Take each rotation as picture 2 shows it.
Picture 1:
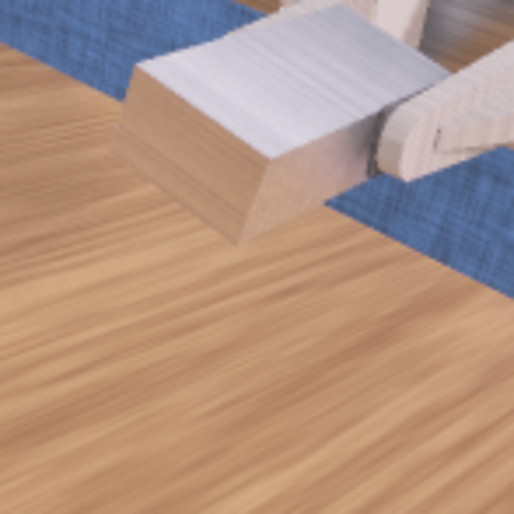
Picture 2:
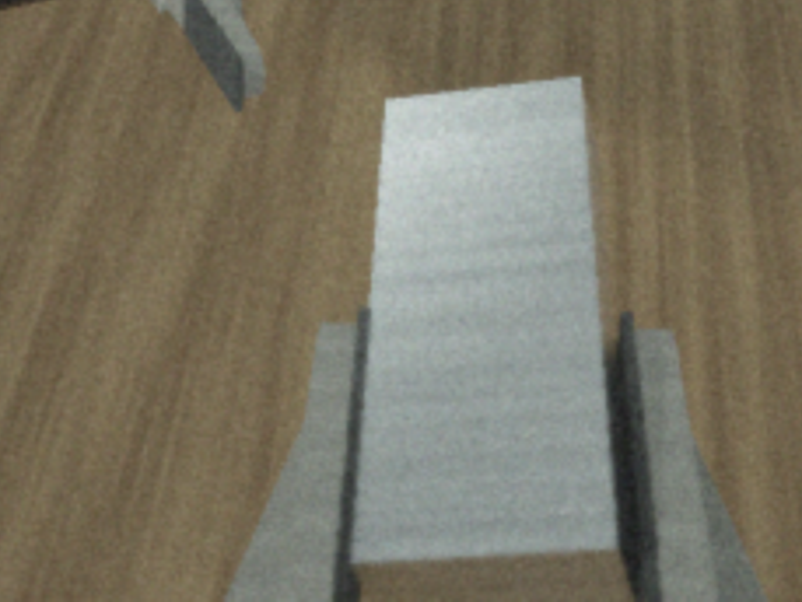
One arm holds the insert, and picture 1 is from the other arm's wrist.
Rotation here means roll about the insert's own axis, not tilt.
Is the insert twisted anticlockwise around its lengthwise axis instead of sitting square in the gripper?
yes
